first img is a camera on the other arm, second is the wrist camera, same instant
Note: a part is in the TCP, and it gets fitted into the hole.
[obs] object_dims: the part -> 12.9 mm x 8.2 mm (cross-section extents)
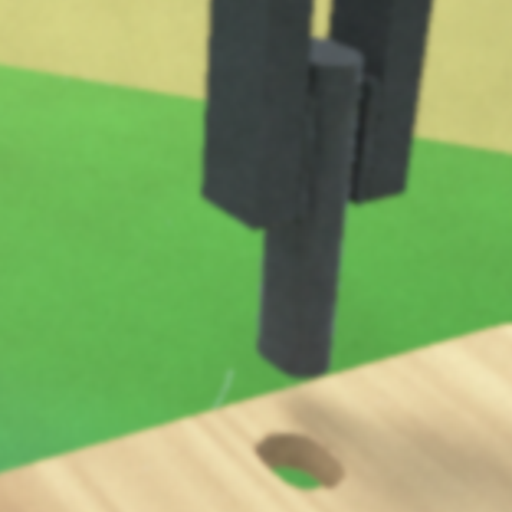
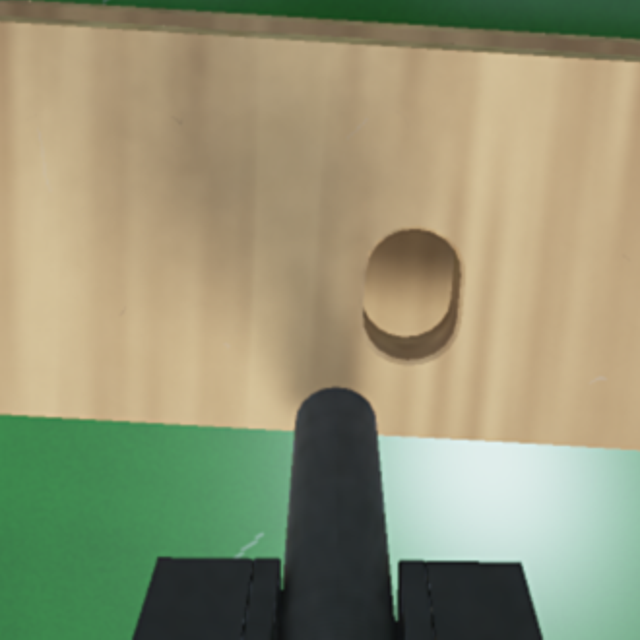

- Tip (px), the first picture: (293, 357)
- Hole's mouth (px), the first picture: (300, 459)
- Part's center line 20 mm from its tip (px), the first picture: (303, 234)
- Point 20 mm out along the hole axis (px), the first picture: (313, 336)
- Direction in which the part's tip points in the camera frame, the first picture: [-0.03, 0.83, 0.56]
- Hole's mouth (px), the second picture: (412, 297)
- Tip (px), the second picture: (335, 446)
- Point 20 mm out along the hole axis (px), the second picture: (427, 382)
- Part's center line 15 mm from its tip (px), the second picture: (336, 537)
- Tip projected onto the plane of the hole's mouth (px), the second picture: (336, 409)
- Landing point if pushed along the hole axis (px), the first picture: (288, 400)
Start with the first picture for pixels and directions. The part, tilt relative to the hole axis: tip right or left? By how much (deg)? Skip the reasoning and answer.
0.8° right
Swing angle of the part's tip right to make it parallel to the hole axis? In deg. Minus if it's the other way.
-0.8
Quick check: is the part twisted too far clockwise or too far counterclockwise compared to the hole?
counterclockwise
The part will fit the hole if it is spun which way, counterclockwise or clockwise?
clockwise
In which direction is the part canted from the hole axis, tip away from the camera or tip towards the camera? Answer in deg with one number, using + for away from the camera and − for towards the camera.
0.6
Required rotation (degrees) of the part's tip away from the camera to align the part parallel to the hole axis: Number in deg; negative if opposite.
-0.6
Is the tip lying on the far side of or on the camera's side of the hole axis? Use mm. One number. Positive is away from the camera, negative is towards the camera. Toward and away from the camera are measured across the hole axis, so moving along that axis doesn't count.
15
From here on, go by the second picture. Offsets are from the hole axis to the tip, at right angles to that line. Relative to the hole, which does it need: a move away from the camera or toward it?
toward
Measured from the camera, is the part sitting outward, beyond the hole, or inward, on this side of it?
Outward
